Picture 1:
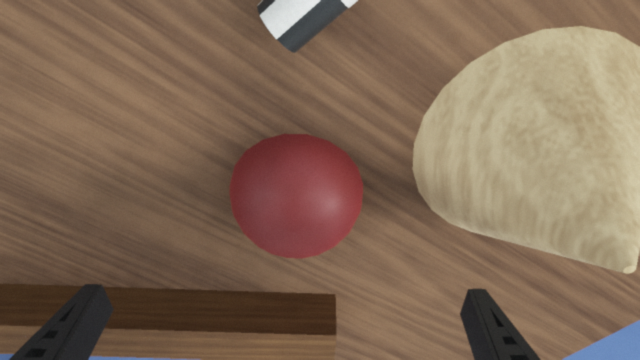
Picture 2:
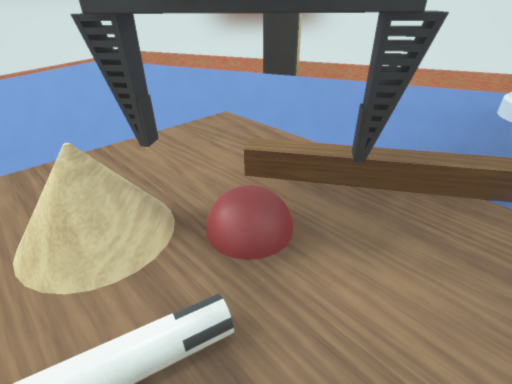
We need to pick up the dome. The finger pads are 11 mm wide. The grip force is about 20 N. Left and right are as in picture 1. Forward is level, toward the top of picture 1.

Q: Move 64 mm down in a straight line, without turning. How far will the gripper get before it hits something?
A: About 38 mm
